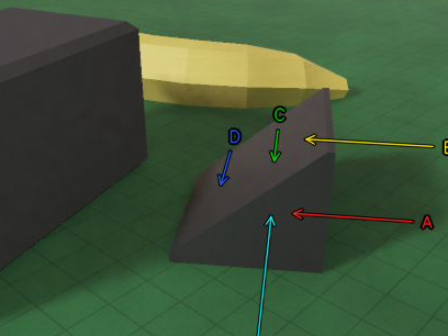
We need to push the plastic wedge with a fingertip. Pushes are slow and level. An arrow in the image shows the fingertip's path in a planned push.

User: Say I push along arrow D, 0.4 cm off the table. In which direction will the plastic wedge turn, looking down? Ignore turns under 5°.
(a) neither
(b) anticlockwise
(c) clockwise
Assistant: b
